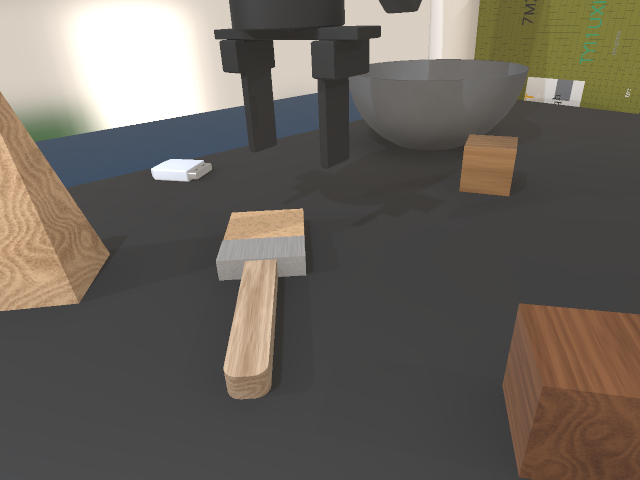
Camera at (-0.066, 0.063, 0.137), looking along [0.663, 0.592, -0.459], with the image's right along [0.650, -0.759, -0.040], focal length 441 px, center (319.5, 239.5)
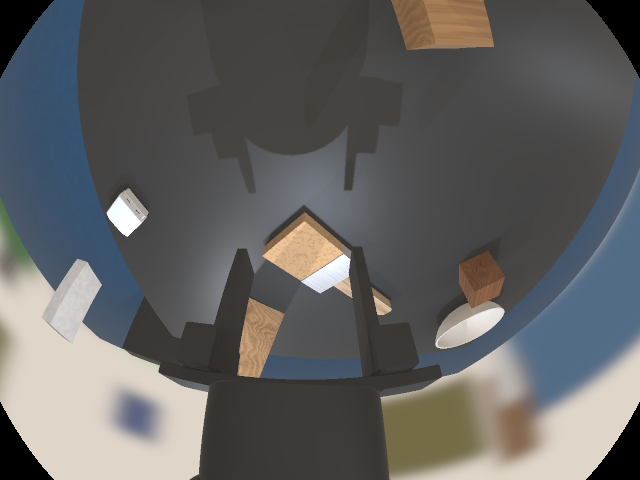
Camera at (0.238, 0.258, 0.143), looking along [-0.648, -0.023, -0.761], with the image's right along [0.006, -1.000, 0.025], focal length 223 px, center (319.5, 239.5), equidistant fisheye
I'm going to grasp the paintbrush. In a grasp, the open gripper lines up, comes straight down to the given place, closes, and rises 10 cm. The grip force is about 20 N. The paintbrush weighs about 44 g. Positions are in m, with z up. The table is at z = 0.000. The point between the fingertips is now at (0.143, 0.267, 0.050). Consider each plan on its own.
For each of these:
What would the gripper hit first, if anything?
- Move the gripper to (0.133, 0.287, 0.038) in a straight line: Nothing
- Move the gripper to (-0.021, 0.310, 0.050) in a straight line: The pyramid
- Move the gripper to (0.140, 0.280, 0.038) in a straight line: Nothing
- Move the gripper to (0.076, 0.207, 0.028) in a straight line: Nothing
